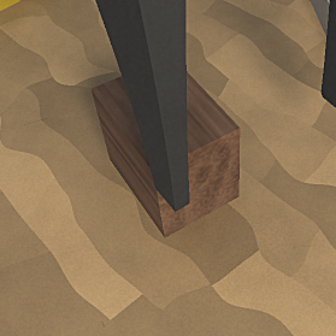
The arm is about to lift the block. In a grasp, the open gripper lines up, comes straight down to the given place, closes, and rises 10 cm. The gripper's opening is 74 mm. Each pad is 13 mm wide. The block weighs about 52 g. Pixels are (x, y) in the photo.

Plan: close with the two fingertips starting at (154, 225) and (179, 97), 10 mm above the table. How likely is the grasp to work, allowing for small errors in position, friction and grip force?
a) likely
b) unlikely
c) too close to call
c
